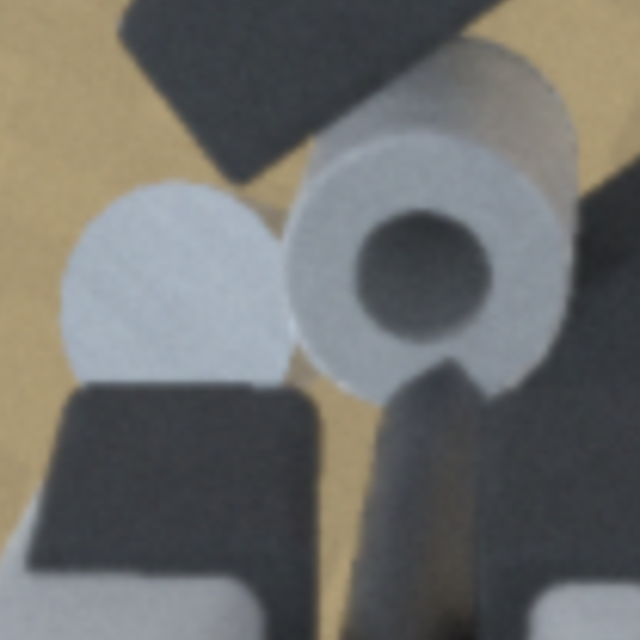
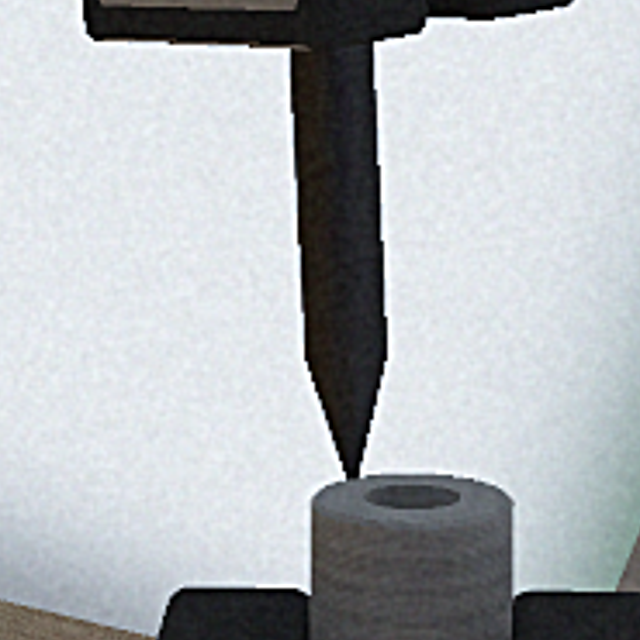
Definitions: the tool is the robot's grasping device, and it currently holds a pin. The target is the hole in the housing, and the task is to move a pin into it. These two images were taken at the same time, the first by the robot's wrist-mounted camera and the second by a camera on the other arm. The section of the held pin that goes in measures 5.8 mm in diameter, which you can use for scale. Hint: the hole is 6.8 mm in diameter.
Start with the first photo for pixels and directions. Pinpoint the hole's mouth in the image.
[422, 277]
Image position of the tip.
[449, 364]
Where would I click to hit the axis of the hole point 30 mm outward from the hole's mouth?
[380, 473]
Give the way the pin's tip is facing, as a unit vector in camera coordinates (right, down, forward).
[0.09, -0.29, 0.95]
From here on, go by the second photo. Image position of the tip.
[352, 479]
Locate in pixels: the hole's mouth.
[411, 496]
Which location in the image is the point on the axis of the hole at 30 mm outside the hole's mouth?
[415, 62]
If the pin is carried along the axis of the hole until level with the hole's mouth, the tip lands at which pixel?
[352, 491]
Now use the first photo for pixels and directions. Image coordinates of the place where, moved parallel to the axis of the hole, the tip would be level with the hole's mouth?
[450, 359]
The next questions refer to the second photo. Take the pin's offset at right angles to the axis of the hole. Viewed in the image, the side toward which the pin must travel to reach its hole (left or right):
Right
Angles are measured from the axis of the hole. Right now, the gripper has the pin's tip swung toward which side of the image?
Right
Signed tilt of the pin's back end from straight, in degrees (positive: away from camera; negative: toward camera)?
+2°
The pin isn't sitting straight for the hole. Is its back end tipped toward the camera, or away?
Away
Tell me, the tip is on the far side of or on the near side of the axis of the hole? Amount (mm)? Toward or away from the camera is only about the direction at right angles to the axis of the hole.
Far side, 1.4 mm
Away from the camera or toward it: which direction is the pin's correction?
Toward the camera.
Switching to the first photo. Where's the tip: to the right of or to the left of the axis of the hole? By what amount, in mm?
Right, 2.1 mm
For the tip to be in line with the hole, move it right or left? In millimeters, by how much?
Left, 2.1 mm
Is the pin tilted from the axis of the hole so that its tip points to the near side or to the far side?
Near side
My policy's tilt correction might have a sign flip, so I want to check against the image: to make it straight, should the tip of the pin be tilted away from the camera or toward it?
The tip should be tilted away from the camera.
